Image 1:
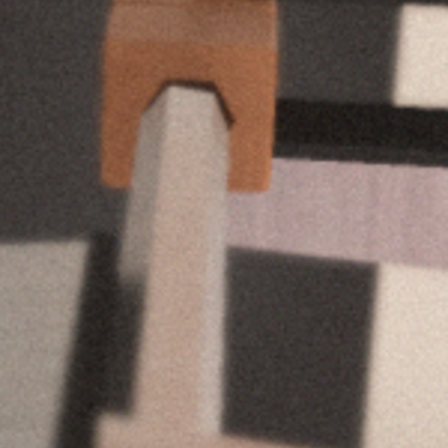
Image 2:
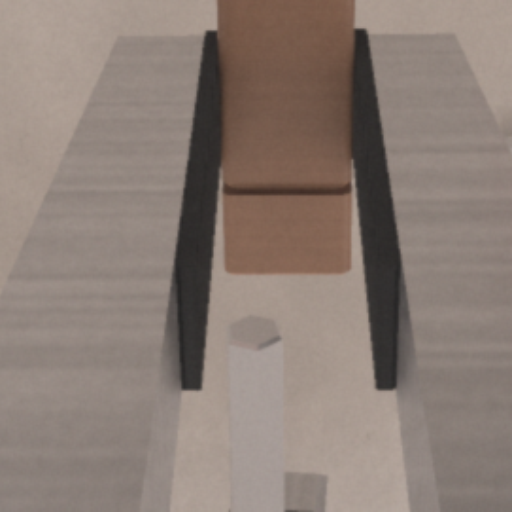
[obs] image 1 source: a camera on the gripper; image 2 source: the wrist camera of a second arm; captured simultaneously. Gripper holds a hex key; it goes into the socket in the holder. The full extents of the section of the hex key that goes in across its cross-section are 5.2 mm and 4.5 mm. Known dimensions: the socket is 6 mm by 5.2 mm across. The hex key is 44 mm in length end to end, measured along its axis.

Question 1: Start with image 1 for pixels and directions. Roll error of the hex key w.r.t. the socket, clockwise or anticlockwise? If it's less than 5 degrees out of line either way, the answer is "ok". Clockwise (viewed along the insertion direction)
clockwise

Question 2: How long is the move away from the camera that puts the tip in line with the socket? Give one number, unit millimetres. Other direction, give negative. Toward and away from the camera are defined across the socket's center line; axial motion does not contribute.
2.9

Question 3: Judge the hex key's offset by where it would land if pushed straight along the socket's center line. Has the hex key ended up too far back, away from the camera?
No

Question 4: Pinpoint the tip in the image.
(184, 124)

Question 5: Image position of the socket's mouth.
(187, 119)

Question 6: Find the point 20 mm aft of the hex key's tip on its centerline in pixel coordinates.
(172, 267)

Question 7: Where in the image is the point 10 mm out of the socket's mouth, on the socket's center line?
(183, 180)

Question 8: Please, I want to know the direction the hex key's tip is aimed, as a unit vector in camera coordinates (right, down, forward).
[-0.01, -0.43, 0.90]

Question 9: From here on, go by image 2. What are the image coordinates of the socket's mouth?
(287, 241)

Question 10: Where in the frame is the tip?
(253, 329)

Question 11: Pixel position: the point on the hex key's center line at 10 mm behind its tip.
(255, 427)

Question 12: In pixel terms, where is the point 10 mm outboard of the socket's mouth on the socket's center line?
(288, 345)

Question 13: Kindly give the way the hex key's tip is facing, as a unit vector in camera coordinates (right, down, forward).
[-0.01, -0.92, -0.39]

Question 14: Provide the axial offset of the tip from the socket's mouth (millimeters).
8.4

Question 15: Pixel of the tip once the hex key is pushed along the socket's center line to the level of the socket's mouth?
(252, 241)

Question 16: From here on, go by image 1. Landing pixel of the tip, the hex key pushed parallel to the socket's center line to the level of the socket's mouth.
(189, 75)
